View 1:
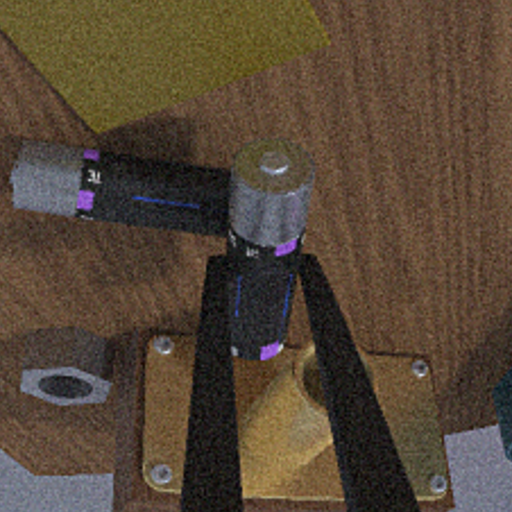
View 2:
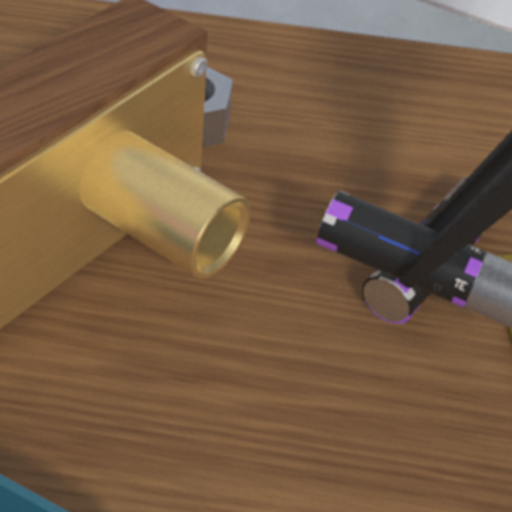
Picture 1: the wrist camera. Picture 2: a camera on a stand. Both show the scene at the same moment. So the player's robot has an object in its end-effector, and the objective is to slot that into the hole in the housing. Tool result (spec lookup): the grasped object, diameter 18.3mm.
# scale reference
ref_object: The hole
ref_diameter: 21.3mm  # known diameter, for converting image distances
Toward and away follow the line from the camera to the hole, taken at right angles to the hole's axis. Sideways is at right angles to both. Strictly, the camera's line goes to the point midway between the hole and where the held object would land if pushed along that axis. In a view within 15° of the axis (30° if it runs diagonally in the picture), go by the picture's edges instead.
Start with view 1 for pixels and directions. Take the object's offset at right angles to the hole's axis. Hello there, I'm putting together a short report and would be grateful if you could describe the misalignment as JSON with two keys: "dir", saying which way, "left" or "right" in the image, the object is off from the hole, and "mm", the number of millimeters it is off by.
{"dir": "left", "mm": 26.4}
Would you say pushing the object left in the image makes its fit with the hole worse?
Yes
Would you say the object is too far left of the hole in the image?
Yes
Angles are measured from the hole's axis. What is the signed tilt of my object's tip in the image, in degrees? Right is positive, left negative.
15°
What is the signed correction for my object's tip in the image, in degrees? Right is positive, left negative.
-15°
